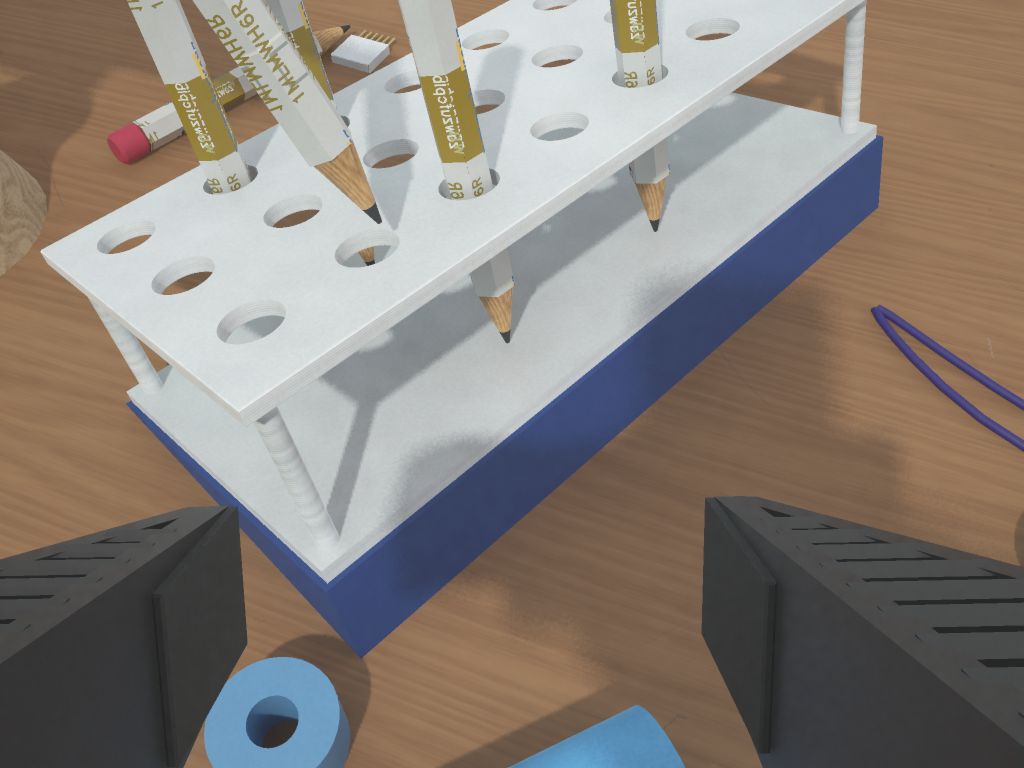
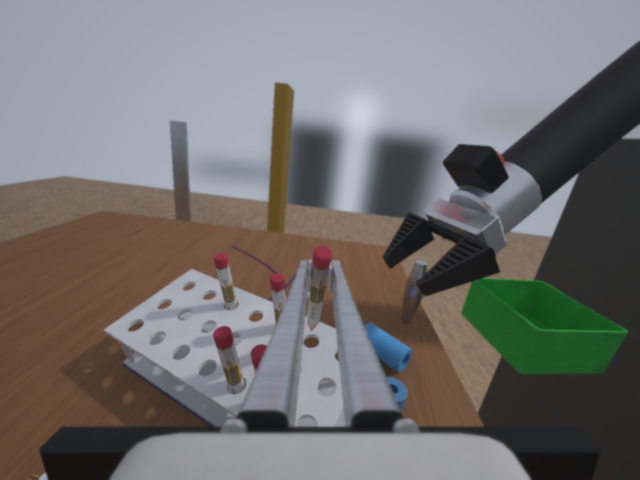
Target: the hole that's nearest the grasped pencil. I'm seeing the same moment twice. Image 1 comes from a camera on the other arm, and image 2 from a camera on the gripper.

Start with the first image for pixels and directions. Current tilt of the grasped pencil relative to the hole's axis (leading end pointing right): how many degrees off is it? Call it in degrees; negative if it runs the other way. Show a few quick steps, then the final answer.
Leading end at [379, 222]
30 mm back along its center line: [291, 91]
If it were straight, that would be at [333, 77]
The difference has a component of 44.2 px left
At about 5.67 px/mm, that's 44.2 / 5.67 = 7.8 mm
Its back end leans asin(7.8 / 30) = 15° that way, so its leading end points right
So: 15
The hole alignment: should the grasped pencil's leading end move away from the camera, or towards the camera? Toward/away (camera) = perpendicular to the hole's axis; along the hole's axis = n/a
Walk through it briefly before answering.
The first image: leading end at [379, 222], hole at [367, 247]
The second image: leading end at [311, 330], hole at [311, 340]
Let g be the gap along the axis, d the offset away from the first image's camera, and s the offset to the right in the first image
s ≈ 4.0 mm
In the first image it looks 4.0 mm out along the axis: 0.86 g + 0.5 d - 0.01 s = 4.0
In the second image it looks 0.2 mm across the axis (right is positive): -0.85 d - 0.53 s = 0.2
Solving: g = 6.3 mm, d = -2.7 mm
So: Away
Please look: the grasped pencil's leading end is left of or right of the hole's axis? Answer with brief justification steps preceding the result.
Leading end at [379, 222], hole at [367, 247]
Gap along the axis ≈ 6.2 mm
Pushed straight in, it lands at [388, 248]
Its miss has a component of 20.0 px right
Scale that way ≈ 4.96 px/mm
Offset = 20.0 / 4.96 = 4.0 mm
So: Right
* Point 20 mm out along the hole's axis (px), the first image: [337, 160]
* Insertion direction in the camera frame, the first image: [0.18, 0.74, 0.65]
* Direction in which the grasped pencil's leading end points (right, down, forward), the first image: [0.44, 0.67, 0.59]
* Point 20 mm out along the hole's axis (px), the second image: [310, 324]
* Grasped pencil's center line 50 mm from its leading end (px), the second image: [316, 299]
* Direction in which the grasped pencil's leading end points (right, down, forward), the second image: [-0.09, 0.67, 0.74]
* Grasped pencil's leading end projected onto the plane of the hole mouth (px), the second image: [311, 335]
